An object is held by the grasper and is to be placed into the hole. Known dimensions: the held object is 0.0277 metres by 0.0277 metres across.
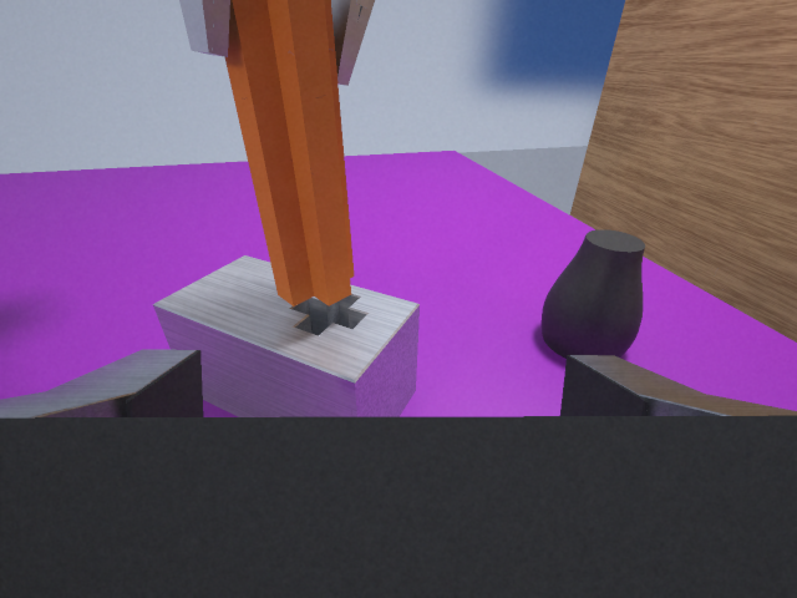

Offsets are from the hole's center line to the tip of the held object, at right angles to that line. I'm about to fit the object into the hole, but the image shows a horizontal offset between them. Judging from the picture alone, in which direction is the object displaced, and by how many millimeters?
Left, 3.2 mm.
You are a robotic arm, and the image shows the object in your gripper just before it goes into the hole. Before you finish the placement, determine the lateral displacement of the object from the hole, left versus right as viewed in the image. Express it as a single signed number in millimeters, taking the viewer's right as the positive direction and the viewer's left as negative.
-3.2 mm
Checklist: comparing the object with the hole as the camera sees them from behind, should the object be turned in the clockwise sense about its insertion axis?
No
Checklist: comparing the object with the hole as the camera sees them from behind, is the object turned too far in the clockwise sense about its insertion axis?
Yes
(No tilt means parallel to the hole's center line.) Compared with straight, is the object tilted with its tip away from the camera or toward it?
It's tilted with its tip away from the camera.
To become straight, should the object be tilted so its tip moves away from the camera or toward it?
It should be tilted so its tip moves toward the camera.
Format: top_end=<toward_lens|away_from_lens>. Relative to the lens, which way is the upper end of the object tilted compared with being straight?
top_end=toward_lens
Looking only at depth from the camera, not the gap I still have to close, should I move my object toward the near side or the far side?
Toward the near side.
